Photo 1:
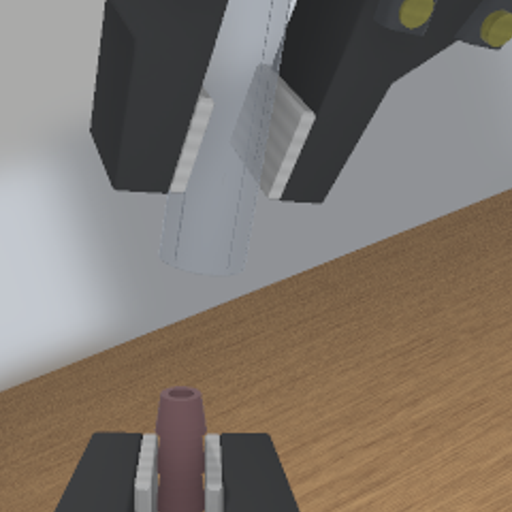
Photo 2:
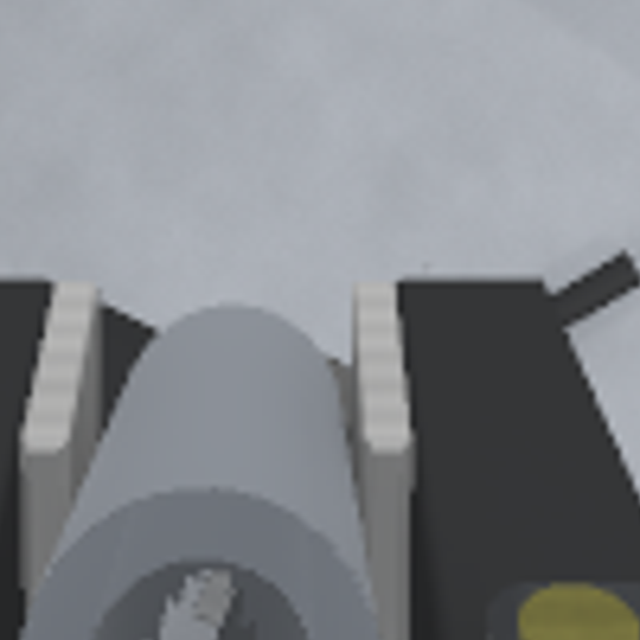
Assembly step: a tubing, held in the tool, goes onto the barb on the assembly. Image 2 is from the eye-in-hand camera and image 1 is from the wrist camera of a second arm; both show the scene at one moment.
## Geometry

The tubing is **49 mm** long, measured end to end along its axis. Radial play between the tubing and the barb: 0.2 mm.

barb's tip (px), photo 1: (180, 393)
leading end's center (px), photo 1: (201, 262)
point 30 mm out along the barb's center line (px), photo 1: (180, 201)
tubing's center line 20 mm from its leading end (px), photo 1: (221, 134)
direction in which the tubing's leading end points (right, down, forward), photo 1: [-0.14, 0.96, 0.23]
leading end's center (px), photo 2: (231, 418)
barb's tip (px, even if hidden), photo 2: (206, 426)
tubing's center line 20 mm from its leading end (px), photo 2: (222, 495)
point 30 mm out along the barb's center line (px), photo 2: (145, 436)
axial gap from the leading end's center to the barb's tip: 20 mm
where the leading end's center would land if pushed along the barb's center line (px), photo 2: (260, 414)
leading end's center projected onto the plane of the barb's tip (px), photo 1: (201, 388)
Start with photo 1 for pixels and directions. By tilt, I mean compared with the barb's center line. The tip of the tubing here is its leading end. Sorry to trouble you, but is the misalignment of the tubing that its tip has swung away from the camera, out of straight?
Yes
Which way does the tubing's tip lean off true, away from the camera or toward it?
Away
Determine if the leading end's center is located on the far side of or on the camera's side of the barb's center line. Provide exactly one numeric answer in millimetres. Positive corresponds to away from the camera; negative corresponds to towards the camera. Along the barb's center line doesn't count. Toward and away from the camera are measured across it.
2
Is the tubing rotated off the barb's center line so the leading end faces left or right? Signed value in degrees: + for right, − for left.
-8
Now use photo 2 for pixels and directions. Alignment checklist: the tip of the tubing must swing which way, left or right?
right
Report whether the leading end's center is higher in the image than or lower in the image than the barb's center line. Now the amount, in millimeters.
1 mm higher
